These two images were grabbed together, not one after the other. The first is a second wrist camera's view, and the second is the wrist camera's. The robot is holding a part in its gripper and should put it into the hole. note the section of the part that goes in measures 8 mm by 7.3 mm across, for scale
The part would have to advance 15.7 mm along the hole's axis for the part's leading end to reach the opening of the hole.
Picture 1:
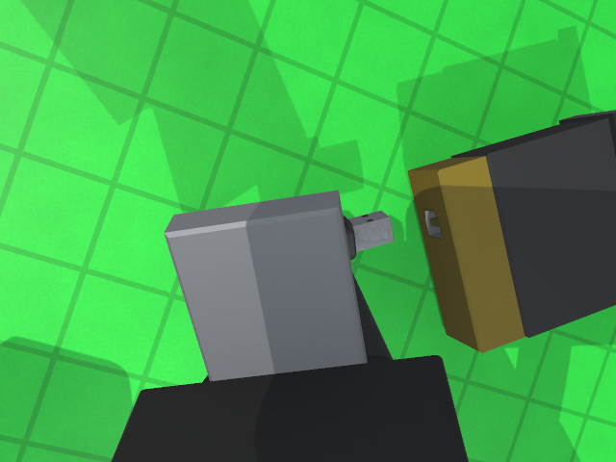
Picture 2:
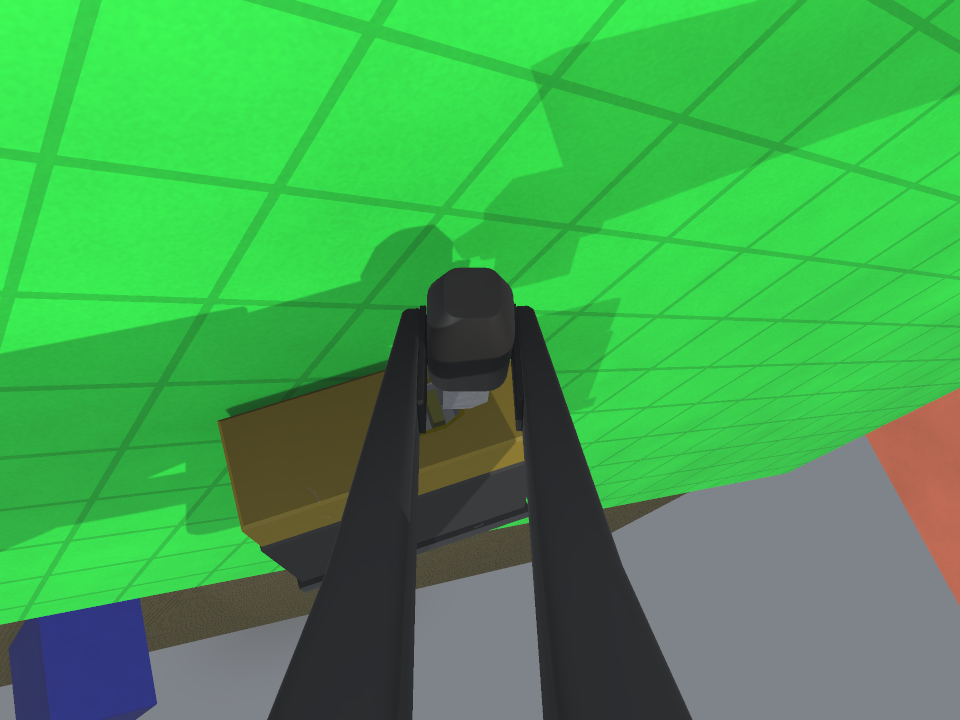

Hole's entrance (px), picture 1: (432, 223)
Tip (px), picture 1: (387, 224)
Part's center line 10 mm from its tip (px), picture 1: (354, 233)
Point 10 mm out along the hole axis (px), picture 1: (402, 233)
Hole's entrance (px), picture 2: (434, 404)
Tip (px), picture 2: (464, 386)
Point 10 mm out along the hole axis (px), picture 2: (431, 384)
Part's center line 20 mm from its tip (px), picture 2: (469, 333)
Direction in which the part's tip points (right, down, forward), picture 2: [-0.05, 0.41, 0.91]
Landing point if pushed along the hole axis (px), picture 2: (465, 418)
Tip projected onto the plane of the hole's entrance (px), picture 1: (435, 209)
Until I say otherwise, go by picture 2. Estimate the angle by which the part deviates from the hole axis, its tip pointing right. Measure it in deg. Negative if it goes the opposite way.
-2
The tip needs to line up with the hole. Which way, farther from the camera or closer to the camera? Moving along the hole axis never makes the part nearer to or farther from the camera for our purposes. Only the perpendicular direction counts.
Farther
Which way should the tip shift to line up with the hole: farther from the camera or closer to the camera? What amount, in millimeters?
3.1 mm farther
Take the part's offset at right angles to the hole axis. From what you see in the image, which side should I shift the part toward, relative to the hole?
The left
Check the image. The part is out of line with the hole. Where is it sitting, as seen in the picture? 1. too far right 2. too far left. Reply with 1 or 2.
1
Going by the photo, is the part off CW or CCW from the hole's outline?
It's off 17° CW.
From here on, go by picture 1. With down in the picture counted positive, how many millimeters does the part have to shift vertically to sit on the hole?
3.7 mm
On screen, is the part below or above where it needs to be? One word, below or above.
above
